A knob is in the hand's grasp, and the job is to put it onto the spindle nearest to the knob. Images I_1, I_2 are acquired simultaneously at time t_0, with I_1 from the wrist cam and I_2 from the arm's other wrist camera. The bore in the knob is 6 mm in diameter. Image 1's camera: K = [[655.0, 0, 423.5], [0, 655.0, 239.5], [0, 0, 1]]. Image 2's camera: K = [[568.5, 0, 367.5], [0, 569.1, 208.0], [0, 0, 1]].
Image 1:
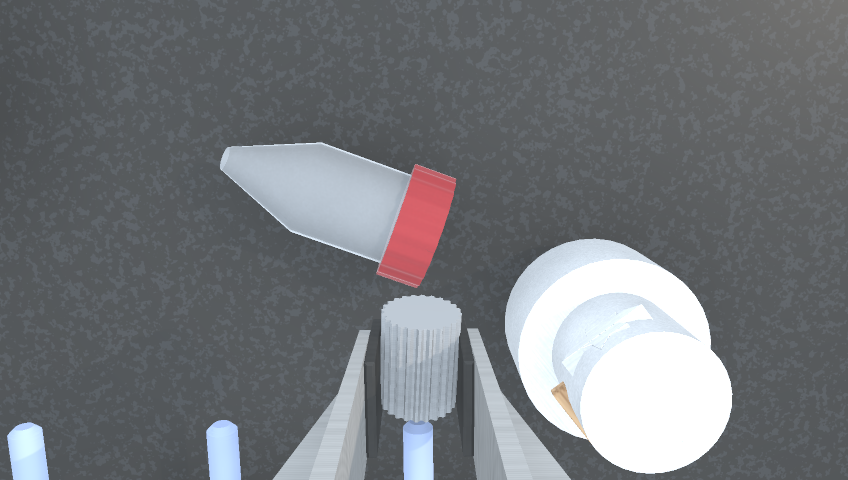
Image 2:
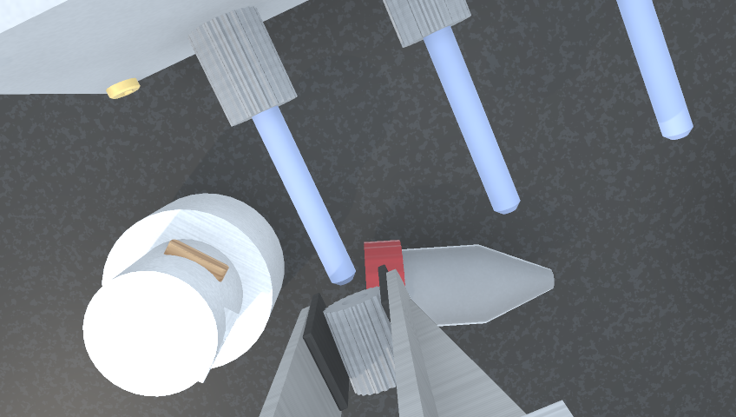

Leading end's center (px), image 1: x=417, y=399
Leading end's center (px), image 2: x=354, y=299
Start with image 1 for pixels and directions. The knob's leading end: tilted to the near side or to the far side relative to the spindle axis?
Far side
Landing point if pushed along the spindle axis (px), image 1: x=417, y=421
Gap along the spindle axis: 4 mm
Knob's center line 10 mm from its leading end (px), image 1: x=419, y=352
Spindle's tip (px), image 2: x=346, y=281
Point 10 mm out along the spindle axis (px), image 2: x=365, y=321
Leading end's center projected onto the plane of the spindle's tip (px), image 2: x=346, y=281
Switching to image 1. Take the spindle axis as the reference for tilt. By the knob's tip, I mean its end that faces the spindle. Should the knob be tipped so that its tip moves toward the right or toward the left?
Its tip should move toward the right.
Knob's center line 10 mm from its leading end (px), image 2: x=371, y=342
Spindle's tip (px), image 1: x=417, y=421
